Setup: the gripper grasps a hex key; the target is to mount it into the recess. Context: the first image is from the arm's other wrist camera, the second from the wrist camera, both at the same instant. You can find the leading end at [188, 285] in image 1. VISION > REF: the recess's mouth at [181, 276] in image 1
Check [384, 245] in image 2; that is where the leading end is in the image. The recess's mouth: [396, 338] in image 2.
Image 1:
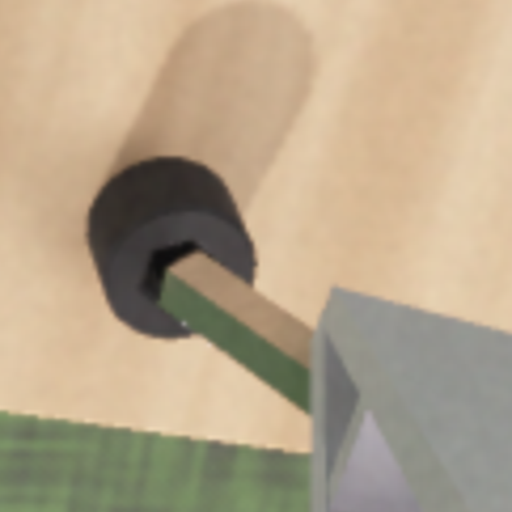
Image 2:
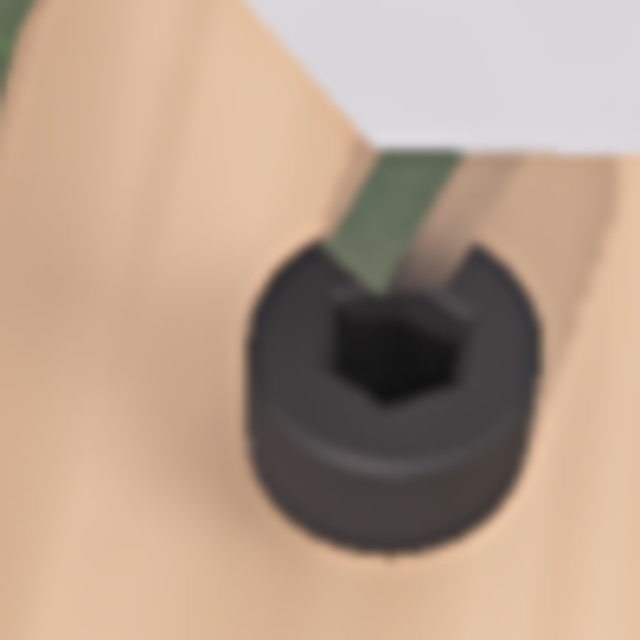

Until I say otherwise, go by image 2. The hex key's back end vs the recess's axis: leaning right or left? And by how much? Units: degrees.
18 deg right
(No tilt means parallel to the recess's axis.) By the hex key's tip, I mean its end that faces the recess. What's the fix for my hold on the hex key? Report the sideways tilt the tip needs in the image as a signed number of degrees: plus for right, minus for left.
18°
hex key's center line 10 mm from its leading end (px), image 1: [272, 345]
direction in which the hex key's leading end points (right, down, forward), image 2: [-0.50, 0.60, 0.63]
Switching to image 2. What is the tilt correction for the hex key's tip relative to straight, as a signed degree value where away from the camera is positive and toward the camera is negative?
+10°
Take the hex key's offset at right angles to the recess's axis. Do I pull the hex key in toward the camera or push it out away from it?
Pull it in toward the camera, 2 mm.
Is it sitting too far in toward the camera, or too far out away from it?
Too far out away from it
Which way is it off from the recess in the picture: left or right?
Left
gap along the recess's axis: 4 mm
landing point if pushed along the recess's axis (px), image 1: [176, 255]
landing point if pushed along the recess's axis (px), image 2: [381, 301]
